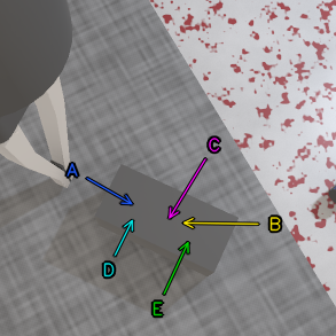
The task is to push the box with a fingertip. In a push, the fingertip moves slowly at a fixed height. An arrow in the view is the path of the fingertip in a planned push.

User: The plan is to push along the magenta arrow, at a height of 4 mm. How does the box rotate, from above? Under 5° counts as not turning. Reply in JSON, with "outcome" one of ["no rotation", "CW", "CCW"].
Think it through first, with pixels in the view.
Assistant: The push goes from (205, 159) to (169, 217).
In the view, it goes mostly down.
The center of mass is at (165, 222).
The push's line passes through the center of mass.
Pushing down, through the center of mass, slides it with almost no turn.
Answer: {"outcome": "no rotation"}
